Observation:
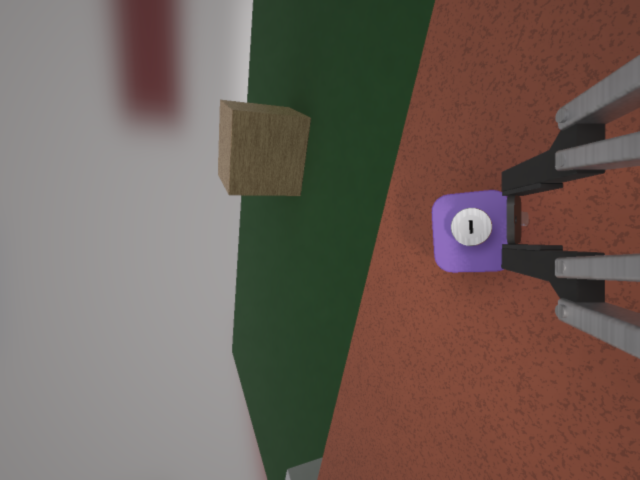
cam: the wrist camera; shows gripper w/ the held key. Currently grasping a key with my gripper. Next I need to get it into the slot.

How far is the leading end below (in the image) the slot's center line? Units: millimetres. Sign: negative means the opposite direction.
-3.6
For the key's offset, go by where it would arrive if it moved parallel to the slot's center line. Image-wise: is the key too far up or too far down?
Too far up
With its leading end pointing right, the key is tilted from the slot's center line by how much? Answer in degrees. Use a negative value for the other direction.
+12
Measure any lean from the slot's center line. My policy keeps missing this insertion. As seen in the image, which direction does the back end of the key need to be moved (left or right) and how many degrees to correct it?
Right, 12 degrees
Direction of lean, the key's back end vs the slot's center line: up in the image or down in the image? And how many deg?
down, 2 deg
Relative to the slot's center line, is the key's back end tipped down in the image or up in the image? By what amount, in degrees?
down, 2 deg
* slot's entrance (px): (471, 226)
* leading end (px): (526, 219)
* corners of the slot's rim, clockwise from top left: (468, 220), (472, 219), (473, 233), (469, 233)
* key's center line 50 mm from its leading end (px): (511, 219)
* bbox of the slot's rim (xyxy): [468, 219, 473, 233]
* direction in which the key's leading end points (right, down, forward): [0.60, -0.05, 0.80]
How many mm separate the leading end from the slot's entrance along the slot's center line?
Hard to tell when looking along the axis: about 0 to 6 mm. A side view would settle it.
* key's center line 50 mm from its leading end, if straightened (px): (539, 215)
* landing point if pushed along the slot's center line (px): (526, 219)
